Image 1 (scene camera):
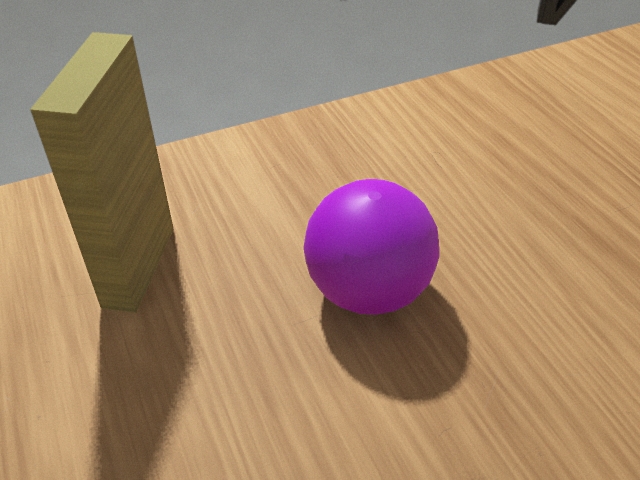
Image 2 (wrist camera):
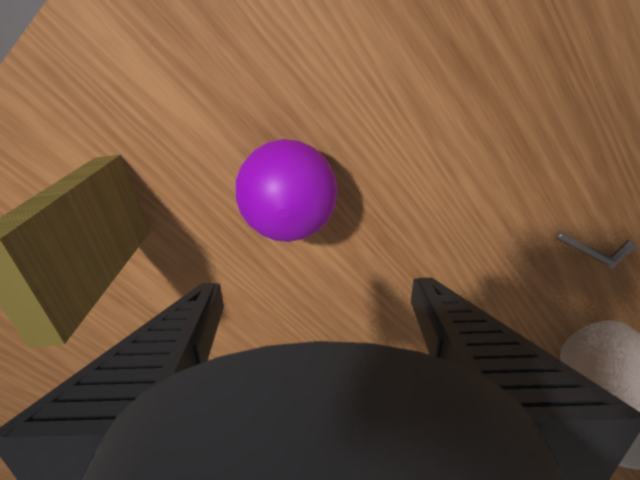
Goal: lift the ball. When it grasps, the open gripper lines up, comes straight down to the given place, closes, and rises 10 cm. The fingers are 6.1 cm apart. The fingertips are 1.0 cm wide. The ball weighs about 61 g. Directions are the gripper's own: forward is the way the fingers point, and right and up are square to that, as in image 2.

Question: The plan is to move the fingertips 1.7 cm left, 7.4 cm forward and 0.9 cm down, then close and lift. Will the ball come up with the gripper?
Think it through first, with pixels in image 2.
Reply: Open fingertips: (221, 218) and (342, 215)
Their height above the table: 6.2 cm
Way in: clear.
Between the pads: nothing. They close 0.4 cm short of it.
Answer: No.

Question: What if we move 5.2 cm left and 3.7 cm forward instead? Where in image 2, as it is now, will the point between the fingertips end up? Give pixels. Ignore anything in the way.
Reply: (186, 239)

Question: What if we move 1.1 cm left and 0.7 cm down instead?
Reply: (285, 310)

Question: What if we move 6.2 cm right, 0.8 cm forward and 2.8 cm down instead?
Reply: (480, 335)

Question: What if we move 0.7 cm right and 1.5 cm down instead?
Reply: (339, 325)

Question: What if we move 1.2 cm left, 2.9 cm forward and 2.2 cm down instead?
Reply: (287, 293)

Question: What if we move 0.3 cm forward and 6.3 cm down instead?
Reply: (320, 410)

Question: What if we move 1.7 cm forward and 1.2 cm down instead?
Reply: (317, 290)

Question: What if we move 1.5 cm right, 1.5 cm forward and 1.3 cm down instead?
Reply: (356, 293)
